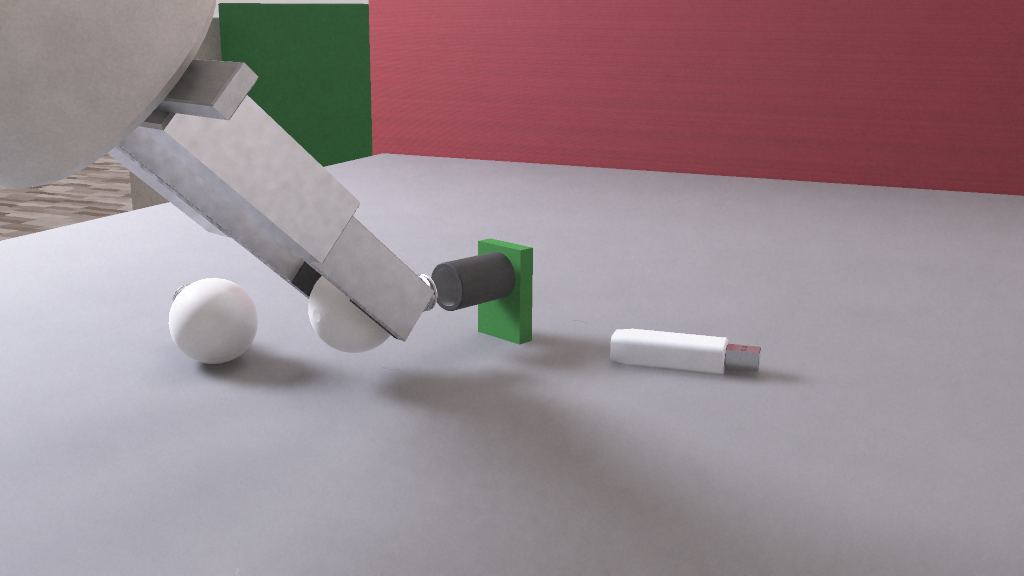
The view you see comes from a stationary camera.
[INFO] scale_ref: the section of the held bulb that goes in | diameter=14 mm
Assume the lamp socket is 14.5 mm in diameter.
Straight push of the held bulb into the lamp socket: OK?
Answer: Yes. It's lined up and straight, so guide it straight in.
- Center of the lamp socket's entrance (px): (446, 287)
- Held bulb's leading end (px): (426, 292)
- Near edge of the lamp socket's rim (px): (458, 284)
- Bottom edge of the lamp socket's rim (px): (450, 306)
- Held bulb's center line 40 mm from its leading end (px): (335, 311)
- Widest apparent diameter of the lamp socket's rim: 39 px
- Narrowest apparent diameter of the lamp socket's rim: 25 px
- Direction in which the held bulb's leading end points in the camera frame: [0.71, -0.17, 0.68]
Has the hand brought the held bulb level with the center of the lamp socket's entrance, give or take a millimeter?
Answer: No
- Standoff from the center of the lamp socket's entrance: 0.0100 m
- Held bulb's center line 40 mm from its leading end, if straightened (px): (337, 313)
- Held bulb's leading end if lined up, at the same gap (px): (426, 291)
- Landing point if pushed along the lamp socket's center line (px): (446, 287)
